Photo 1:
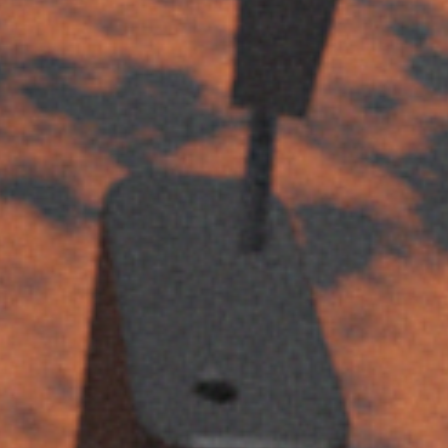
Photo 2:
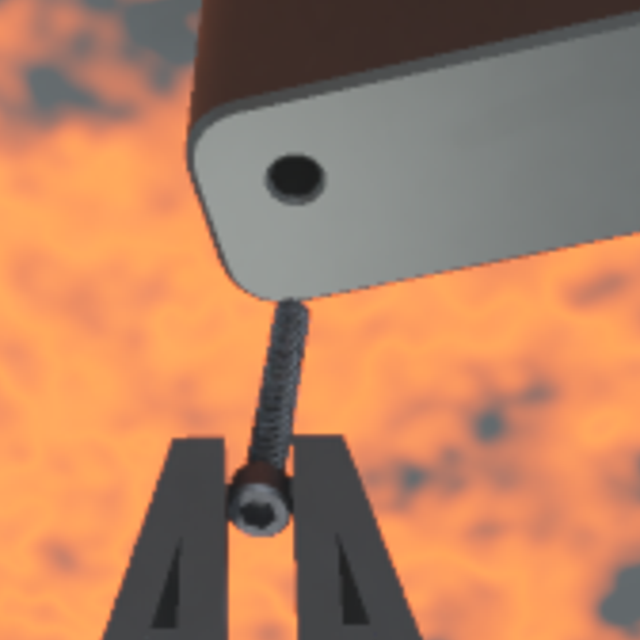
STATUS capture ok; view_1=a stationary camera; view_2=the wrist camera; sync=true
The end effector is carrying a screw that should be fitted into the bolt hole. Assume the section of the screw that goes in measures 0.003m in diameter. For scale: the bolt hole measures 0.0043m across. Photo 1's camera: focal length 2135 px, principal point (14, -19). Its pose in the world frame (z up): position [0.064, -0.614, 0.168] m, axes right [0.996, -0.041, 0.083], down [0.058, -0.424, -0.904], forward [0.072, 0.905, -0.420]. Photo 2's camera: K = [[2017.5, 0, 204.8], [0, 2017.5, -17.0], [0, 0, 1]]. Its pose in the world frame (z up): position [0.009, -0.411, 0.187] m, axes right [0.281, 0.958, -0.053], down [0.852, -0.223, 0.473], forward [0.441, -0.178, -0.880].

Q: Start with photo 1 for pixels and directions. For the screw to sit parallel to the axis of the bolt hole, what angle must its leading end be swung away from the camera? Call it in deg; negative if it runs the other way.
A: -5
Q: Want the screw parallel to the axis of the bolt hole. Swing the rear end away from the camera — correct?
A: yes
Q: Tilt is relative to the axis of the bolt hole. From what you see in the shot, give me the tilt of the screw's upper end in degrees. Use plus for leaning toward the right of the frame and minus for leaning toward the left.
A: -3°
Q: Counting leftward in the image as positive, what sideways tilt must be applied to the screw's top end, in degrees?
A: -3°
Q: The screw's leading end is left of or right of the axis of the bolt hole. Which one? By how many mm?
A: right, 1.3 mm
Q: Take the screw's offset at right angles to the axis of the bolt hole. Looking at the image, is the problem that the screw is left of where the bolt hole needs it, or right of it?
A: It's right of it.
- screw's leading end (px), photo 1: (251, 249)
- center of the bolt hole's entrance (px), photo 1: (216, 387)
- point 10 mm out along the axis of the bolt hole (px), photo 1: (229, 304)
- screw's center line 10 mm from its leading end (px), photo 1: (259, 163)
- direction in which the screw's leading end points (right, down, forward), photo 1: [-0.02, 0.87, 0.49]
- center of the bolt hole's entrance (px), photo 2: (295, 180)
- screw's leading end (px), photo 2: (292, 312)
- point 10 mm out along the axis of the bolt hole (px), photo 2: (293, 248)
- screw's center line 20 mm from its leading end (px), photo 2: (264, 477)
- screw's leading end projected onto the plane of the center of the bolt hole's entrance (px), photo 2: (295, 193)
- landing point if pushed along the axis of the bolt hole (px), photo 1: (229, 390)
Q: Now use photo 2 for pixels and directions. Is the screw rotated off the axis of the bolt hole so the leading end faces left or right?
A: right
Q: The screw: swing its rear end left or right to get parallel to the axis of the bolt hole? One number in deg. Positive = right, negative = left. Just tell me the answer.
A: +5
